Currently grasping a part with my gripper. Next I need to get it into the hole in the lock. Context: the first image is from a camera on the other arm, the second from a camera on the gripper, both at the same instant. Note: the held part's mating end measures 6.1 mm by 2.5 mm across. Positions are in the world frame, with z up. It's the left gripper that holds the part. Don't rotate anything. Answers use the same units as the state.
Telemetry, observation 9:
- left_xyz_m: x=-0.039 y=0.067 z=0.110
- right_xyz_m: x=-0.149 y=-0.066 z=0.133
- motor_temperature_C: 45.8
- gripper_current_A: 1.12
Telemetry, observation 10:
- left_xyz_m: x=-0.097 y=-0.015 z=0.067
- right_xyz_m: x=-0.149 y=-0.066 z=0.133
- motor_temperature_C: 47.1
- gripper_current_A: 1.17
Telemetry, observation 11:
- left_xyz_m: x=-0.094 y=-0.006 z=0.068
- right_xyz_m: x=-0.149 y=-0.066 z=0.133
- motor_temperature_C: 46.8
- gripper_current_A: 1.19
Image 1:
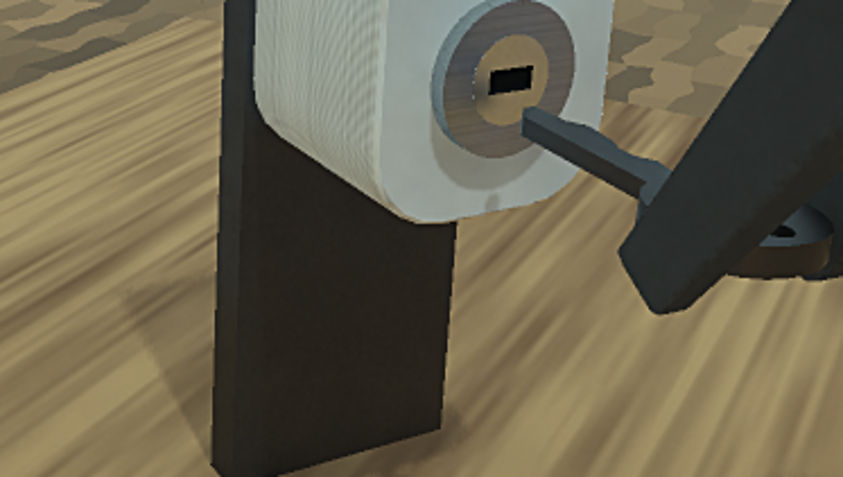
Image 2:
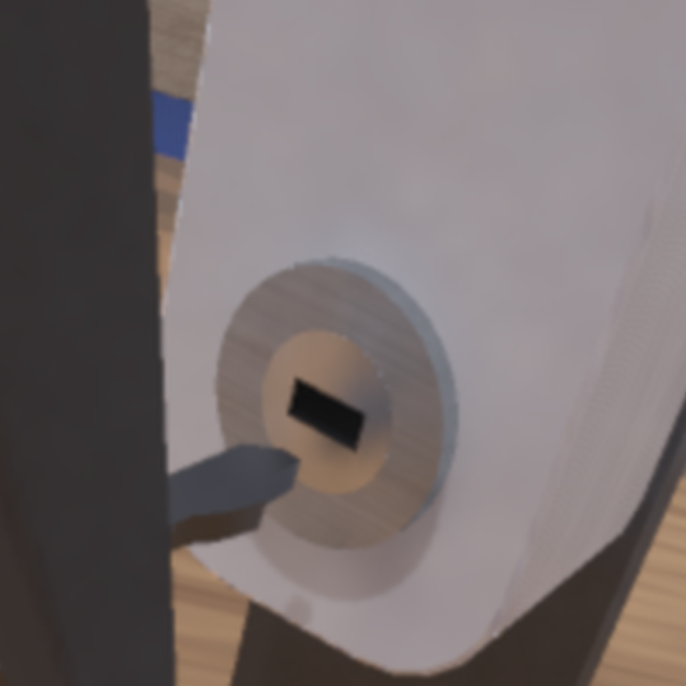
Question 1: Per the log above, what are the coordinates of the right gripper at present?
x=-0.149 y=-0.066 z=0.133
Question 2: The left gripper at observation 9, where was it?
x=-0.039 y=0.067 z=0.110
